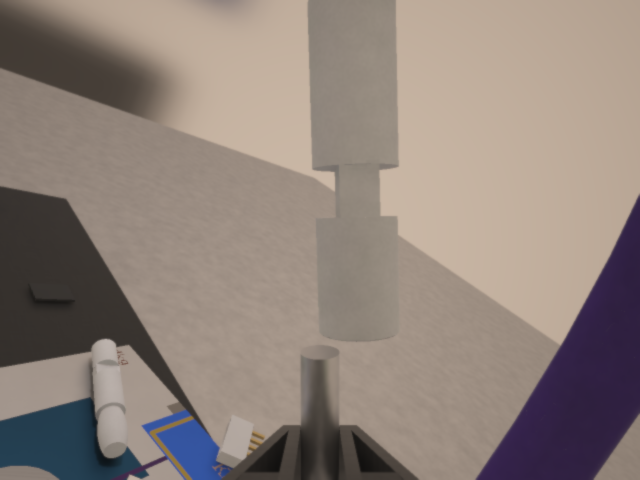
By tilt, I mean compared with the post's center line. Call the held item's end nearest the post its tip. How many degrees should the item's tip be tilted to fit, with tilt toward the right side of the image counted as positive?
-2°
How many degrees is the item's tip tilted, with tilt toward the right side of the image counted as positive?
2°
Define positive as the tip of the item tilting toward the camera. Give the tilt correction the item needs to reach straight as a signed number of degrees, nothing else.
-5
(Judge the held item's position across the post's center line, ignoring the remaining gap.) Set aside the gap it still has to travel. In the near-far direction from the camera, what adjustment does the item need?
Move it nearer the camera.
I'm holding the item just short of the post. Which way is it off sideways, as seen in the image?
Right.
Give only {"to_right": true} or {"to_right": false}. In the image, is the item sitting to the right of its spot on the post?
{"to_right": true}
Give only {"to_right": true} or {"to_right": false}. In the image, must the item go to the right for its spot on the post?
{"to_right": false}
